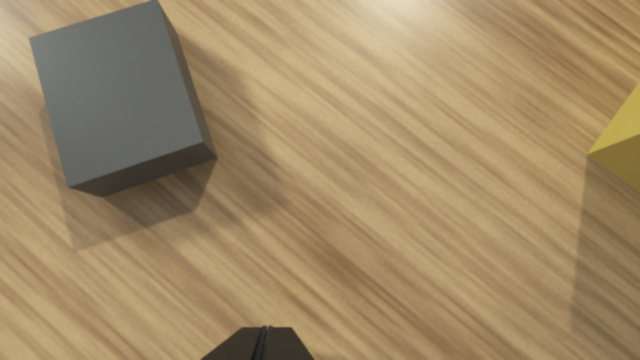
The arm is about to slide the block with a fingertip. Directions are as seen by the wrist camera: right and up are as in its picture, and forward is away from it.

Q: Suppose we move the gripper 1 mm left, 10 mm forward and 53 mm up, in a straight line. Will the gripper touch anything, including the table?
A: No

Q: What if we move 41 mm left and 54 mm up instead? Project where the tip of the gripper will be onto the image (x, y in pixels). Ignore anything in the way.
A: (88, 103)
